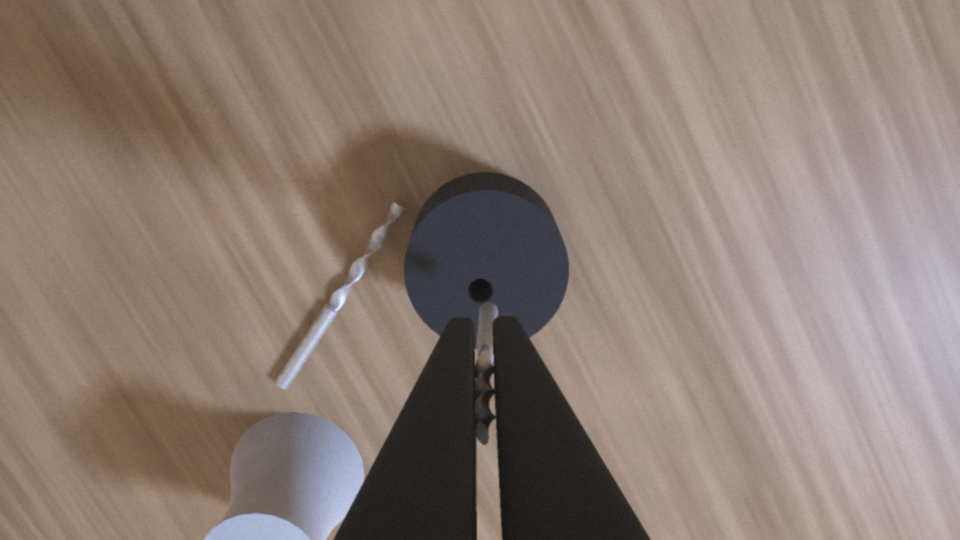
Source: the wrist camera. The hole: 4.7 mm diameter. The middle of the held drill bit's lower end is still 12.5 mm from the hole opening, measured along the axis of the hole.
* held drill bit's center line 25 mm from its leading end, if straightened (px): (491, 360)
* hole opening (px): (480, 290)
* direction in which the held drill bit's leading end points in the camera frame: [0.03, -0.26, 0.96]

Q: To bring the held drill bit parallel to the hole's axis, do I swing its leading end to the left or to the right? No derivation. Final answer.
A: left
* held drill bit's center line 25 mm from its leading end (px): (486, 360)
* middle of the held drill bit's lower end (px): (488, 310)
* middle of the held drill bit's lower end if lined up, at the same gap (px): (480, 310)
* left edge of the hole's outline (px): (468, 291)

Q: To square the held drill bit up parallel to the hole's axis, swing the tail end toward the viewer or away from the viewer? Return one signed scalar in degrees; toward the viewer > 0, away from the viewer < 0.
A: 0
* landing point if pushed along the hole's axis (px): (487, 290)
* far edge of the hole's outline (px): (480, 302)
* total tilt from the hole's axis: 2°
